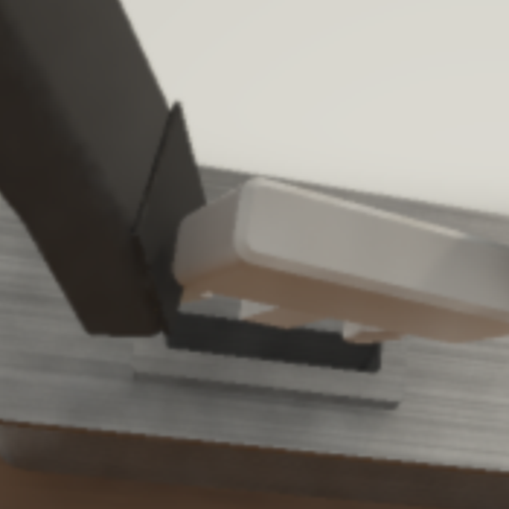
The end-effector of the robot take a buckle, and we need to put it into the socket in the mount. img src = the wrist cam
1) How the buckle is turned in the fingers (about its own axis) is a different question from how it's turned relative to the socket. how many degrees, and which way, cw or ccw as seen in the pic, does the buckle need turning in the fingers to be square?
7° ccw

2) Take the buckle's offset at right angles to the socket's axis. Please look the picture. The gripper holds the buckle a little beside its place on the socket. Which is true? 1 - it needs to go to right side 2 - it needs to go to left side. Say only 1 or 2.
1

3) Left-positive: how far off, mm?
3.2 mm

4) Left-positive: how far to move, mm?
-3.2 mm

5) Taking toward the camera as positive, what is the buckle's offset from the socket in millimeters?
5.6 mm

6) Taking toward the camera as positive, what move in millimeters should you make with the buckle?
-5.6 mm

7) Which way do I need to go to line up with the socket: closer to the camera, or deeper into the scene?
Deeper into the scene.

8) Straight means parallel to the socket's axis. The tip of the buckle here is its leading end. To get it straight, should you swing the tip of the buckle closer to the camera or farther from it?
closer

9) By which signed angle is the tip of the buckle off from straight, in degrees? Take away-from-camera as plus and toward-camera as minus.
+8°

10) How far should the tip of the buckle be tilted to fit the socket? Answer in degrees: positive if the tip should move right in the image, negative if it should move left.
+19°

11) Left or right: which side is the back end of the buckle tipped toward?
Right

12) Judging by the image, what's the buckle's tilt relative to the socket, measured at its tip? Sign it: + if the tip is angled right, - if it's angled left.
-19°
